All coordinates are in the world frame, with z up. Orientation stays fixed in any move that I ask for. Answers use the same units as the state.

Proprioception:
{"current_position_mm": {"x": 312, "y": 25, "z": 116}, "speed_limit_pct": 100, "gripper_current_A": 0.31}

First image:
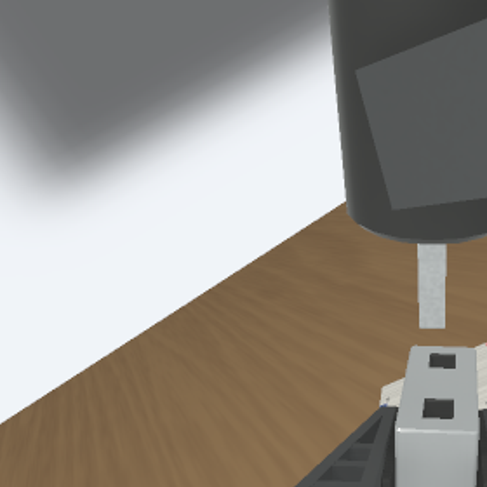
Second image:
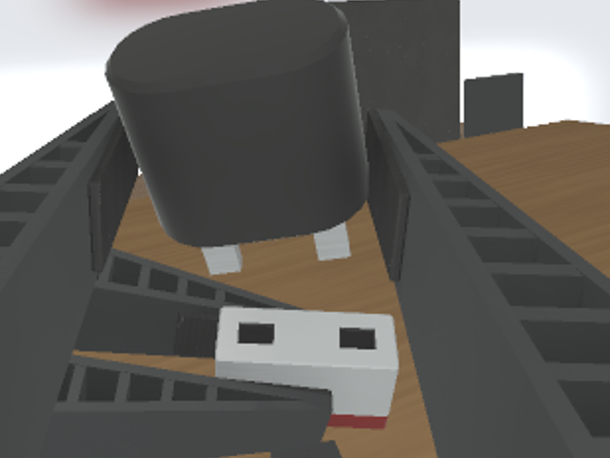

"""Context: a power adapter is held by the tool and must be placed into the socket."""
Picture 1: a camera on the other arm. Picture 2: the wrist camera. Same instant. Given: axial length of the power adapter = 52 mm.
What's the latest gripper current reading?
0.31 A
